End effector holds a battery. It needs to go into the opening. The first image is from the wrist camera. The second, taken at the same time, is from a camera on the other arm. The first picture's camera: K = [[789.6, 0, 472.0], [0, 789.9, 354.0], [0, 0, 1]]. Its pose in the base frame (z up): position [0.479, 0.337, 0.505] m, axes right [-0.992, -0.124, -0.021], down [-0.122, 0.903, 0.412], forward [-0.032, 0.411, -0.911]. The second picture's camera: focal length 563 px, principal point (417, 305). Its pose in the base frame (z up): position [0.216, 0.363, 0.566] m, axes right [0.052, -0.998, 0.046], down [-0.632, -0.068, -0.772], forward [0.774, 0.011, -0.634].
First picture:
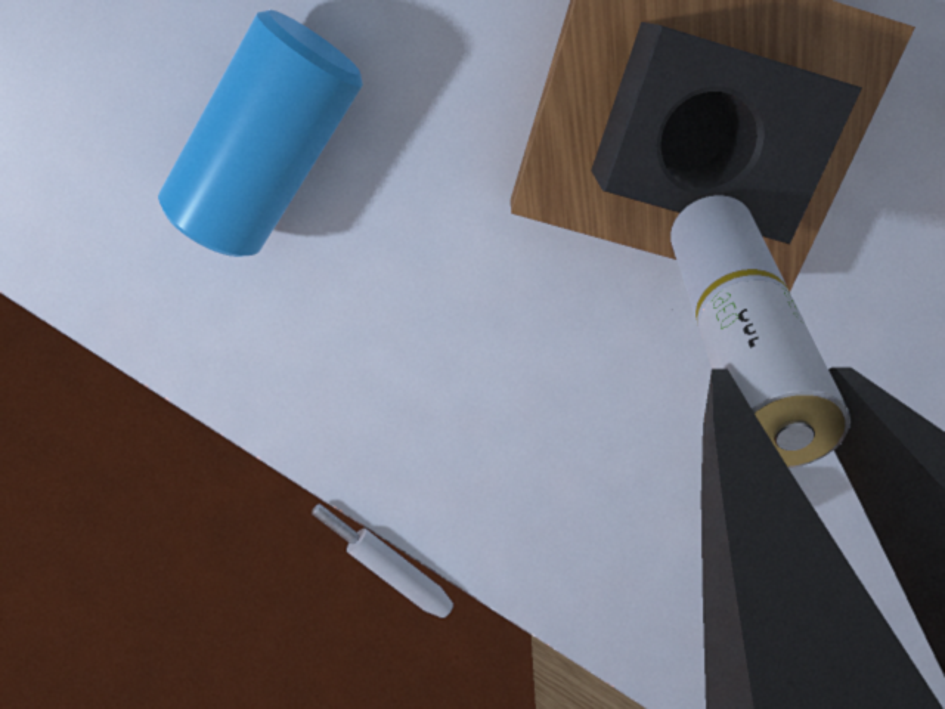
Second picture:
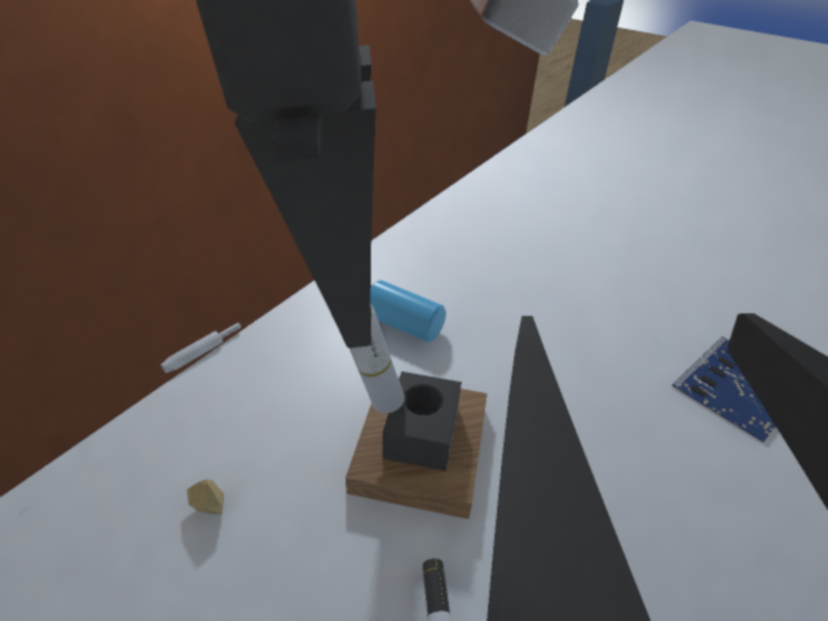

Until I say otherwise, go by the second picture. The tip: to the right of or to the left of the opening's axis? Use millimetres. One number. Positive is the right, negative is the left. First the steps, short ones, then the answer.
Tip at (388, 400), opening at (423, 399)
Gap along the axis ≈ 2.3 mm
Pushed straight in, it lands at (388, 403)
Its miss has a component of 34.4 px to the left
Scale that way ≈ 1.79 px/mm
Offset = 34.4 / 1.79 = 19.2 mm
Final answer: -19.2

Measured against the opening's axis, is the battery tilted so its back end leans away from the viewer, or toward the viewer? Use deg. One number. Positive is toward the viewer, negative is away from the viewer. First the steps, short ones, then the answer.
Tip at (388, 400)
30 mm back along its center line: (374, 363)
If it were straight, that would be at (389, 362)
The difference has a component of 0.8 px toward the viewer
At about 1.38 px/mm, that's 0.8 / 1.38 = 0.6 mm
Its back end leans asin(0.6 / 30) = 1° that way, so its tip points away from the viewer
Final answer: +1

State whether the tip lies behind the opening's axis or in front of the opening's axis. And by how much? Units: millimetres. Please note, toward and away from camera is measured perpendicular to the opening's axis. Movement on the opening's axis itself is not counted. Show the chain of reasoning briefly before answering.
The second picture: tip at (388, 400), opening at (423, 399)
The first picture: tip at (711, 230), opening at (710, 141)
Let g be the gap along the axis, d the offset away from the second picture's camera, and s the offset to the right in the second picture
s ≈ -19.2 mm
In the second picture it looks -2.1 mm out along the axis: 0.66 g + 0.75 d + 0.03 s = -2.1
In the first picture it looks 11.9 mm out along the axis: 0.3 g - 0.86 d - 0.41 s = 11.9
Solving: g = 2.2 mm, d = -3.9 mm
Final answer: in front, 3.9 mm

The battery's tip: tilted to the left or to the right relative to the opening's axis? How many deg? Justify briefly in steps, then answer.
Tip at (388, 400)
30 mm back along its center line: (374, 363)
If it were straight, that would be at (389, 362)
The difference has a component of 14.9 px to the left
At about 1.92 px/mm, that's 14.9 / 1.92 = 7.8 mm
Its back end leans asin(7.8 / 30) = 15° that way, so its tip points to the right
Final answer: right, 15 degrees
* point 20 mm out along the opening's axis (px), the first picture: (735, 158)
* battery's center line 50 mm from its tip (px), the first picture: (768, 373)
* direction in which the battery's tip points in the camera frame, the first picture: [0.03, -0.63, 0.77]
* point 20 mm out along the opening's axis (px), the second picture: (425, 374)
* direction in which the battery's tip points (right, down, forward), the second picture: [0.21, 0.75, 0.63]
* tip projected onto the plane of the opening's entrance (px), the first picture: (708, 228)
